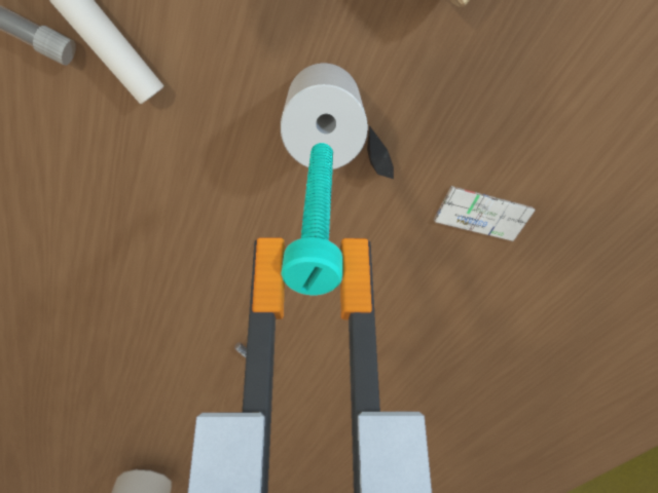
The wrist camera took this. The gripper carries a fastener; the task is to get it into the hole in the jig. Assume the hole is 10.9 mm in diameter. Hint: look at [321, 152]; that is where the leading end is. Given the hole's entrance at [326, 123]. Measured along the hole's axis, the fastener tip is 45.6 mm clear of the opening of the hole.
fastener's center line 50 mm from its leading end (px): [315, 235]
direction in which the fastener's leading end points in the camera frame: [0.04, -0.74, 0.67]
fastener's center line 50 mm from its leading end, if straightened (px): [321, 212]
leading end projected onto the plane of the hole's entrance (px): [322, 117]
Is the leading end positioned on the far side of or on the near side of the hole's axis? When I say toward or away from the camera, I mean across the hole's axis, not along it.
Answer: near side
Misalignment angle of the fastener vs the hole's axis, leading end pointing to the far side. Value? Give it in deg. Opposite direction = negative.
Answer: -11
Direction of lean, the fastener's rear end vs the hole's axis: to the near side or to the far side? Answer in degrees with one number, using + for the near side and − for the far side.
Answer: -11
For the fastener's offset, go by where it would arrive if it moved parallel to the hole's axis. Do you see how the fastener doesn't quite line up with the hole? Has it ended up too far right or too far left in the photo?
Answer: It's ended up too far left.
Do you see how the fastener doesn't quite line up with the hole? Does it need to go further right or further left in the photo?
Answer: It needs to go further right.
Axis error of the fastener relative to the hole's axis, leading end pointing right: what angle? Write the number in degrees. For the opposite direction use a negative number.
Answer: +3
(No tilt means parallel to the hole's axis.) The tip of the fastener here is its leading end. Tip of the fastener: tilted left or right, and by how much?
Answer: Right by 3°
